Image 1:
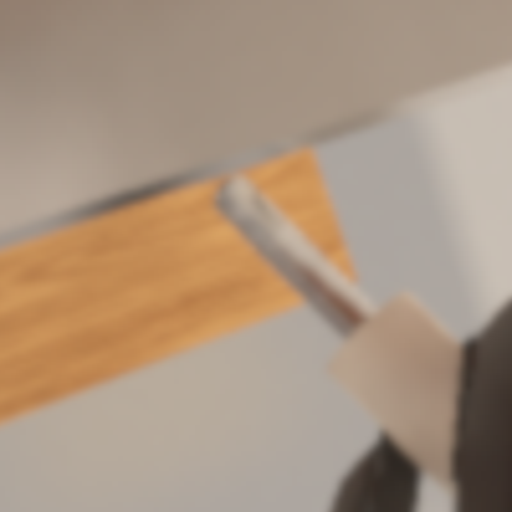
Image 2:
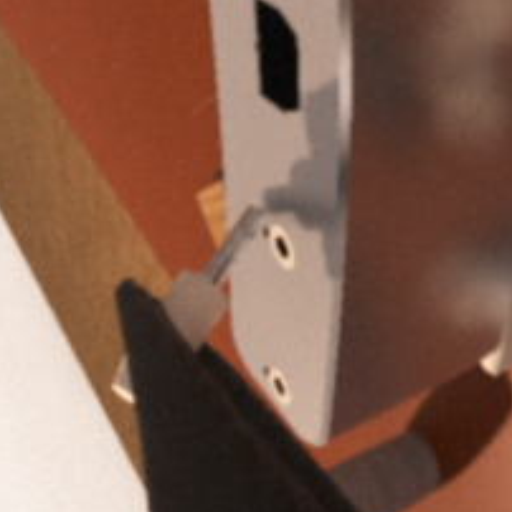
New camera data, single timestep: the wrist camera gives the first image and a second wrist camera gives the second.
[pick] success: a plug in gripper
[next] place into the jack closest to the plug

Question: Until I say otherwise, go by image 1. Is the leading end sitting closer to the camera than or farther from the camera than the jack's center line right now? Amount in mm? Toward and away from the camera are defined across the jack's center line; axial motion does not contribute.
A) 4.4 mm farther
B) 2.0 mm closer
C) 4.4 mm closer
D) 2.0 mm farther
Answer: A
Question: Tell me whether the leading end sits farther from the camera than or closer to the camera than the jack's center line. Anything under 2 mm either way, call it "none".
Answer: farther
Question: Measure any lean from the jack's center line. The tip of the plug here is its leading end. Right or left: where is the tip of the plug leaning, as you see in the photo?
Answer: left
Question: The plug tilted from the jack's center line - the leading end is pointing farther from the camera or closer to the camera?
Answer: farther
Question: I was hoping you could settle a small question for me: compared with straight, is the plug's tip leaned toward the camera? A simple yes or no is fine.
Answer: No
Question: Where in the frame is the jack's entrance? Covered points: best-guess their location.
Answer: (291, 149)
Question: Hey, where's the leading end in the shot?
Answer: (225, 188)
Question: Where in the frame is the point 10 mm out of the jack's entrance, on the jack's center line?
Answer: (329, 260)
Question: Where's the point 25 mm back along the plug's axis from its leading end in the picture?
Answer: (423, 387)
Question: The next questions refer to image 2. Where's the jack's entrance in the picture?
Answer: (282, 247)
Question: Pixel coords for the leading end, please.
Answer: (258, 209)
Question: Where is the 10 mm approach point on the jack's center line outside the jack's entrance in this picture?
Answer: (235, 266)
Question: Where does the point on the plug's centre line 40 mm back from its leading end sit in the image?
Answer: (133, 390)
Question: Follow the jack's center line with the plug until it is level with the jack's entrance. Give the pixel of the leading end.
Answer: (265, 206)
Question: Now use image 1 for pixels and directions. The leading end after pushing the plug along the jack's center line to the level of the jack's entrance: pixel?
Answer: (219, 172)
